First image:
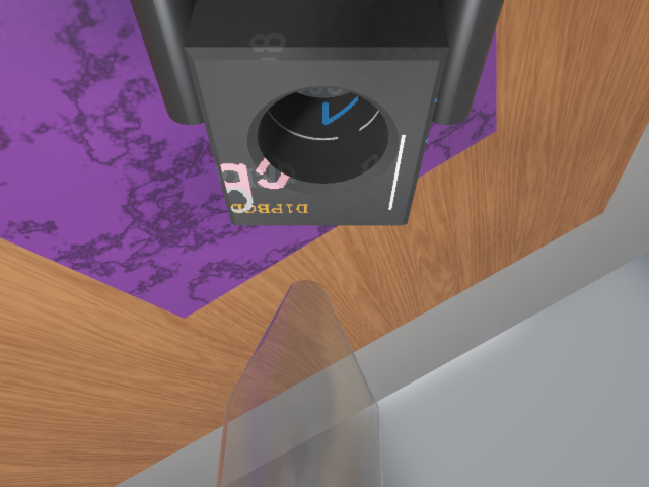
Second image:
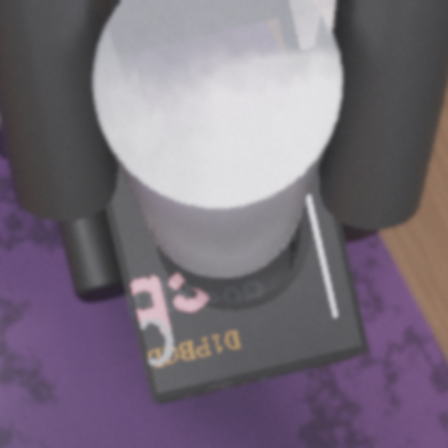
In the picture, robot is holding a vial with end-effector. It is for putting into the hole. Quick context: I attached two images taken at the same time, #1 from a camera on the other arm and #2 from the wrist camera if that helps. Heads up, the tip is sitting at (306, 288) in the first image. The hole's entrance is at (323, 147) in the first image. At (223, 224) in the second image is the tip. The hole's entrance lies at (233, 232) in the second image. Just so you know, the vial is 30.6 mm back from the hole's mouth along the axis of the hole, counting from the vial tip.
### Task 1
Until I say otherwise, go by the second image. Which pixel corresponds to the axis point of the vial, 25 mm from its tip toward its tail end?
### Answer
(221, 190)

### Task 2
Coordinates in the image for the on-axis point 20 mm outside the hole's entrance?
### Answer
(234, 210)

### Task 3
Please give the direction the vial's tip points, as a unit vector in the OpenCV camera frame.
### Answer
[0.00, -0.06, 1.00]

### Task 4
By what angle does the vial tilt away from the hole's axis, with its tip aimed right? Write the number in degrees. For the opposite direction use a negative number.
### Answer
0.4

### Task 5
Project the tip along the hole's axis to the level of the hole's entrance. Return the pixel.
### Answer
(223, 255)

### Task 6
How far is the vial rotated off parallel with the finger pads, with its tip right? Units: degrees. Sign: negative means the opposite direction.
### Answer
0.4

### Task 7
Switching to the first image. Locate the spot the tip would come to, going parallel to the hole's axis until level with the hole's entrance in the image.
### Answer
(309, 160)

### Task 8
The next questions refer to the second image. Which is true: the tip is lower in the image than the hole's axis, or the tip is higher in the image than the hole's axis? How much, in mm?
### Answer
4.5 mm lower

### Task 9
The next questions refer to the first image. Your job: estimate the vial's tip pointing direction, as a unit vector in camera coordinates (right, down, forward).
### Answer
[0.01, -0.83, 0.55]

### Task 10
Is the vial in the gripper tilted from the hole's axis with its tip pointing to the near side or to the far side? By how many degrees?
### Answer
0.1° to the far side

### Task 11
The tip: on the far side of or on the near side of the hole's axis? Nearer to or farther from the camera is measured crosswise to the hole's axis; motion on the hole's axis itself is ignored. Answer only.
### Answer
Far side

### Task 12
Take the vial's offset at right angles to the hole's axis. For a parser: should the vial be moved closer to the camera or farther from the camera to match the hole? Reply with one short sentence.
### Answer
It should be moved closer to the camera.
